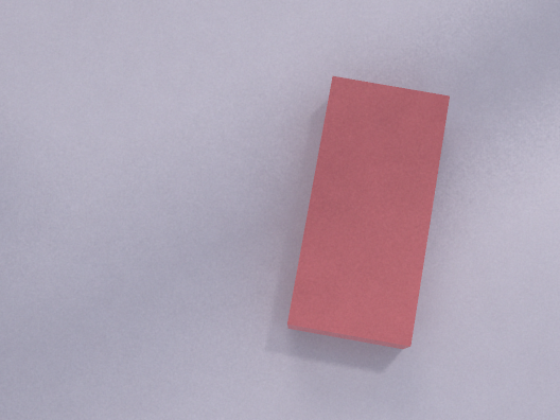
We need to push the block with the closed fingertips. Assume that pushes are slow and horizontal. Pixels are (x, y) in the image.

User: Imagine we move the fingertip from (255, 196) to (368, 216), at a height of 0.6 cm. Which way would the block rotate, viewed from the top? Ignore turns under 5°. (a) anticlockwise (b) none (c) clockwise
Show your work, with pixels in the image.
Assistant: In the image, it goes mostly right.
The center of mass is at (368, 213).
The push's line passes through the center of mass.
Pushing right, through the center of mass, slides it with almost no turn.
Answer: b
